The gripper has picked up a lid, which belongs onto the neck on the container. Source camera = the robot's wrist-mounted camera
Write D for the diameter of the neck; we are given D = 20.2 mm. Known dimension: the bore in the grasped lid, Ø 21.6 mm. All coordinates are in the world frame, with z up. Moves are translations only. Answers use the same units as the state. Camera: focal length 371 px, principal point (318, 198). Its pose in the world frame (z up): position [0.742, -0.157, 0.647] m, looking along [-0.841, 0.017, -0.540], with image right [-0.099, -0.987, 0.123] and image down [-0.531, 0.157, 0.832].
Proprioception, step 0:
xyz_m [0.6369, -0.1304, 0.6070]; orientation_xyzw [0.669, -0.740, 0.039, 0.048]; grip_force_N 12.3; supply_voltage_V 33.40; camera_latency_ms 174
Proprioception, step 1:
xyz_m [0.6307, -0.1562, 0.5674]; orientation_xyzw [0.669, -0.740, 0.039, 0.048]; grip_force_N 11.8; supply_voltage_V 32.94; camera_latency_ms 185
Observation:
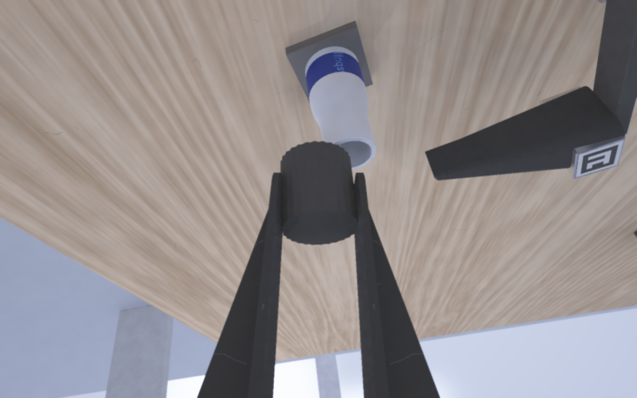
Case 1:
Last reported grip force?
11.8 N
